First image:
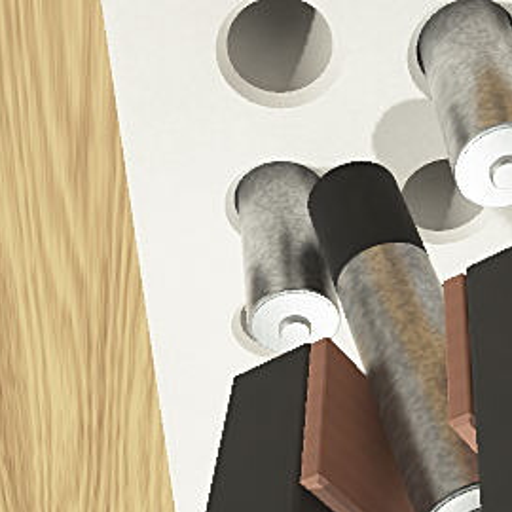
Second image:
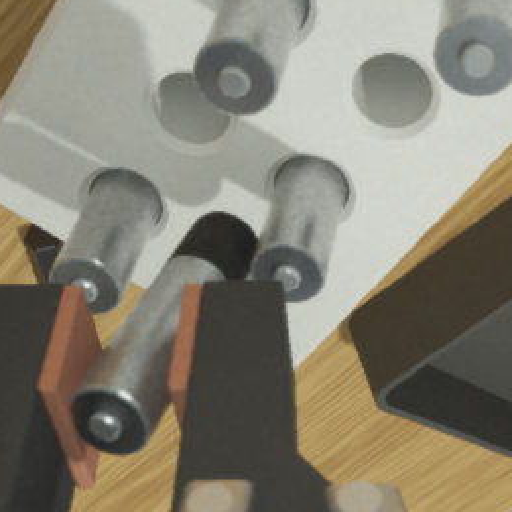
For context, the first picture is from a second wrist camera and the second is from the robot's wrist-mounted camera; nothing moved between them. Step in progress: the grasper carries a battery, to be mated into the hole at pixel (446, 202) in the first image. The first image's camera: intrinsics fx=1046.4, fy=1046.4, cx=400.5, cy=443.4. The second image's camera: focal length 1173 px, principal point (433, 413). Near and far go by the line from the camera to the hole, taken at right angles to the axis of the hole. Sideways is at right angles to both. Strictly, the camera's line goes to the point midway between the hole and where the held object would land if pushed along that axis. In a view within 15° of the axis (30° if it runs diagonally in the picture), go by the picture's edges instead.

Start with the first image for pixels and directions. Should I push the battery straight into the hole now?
No. Tilt the battery's back end 8° to the left and 3° nearer to the camera, pivoting on its leading end. Move the battery 10.9 mm to the right and 12.1 mm further from the camera. Then guide it straight in.
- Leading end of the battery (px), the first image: (351, 196)
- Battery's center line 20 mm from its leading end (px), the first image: (402, 323)
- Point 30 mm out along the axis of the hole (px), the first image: (491, 378)
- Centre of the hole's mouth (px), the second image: (189, 112)
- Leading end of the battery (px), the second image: (225, 241)
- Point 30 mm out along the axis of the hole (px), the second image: (135, 233)
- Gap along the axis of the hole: 9.7 mm
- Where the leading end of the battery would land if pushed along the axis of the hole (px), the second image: (238, 204)
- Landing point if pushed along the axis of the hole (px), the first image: (342, 144)
